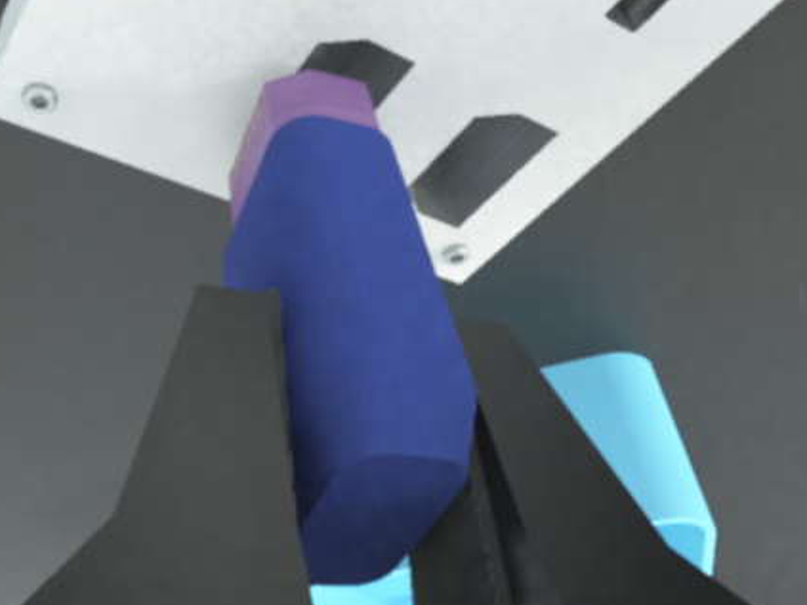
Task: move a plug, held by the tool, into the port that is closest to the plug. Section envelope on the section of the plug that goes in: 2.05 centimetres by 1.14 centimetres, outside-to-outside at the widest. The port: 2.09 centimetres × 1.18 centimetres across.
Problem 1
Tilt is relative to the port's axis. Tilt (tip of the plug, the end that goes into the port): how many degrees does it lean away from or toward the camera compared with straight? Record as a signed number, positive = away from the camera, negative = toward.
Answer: 5°
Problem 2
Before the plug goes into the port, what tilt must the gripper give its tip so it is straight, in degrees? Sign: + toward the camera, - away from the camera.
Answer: +5°
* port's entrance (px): (326, 105)
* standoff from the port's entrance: 3 mm
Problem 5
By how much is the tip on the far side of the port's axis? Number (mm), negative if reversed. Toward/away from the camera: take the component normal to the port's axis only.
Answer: 2
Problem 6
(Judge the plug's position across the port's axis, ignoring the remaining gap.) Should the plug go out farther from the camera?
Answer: No
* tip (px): (289, 140)
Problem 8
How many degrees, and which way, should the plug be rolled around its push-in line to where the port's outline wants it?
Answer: 11° clockwise.
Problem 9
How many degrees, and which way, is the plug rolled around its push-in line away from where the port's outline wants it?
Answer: 11° counterclockwise.
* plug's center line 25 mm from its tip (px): (319, 288)
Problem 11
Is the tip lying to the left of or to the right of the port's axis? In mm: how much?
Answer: left, 5 mm
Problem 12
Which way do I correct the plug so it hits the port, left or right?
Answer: right
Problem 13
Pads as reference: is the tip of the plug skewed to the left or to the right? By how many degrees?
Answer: left, 1°
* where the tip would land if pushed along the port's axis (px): (288, 124)
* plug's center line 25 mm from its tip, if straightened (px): (305, 305)
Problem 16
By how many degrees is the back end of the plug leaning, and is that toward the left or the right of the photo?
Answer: 4°, toward the right.
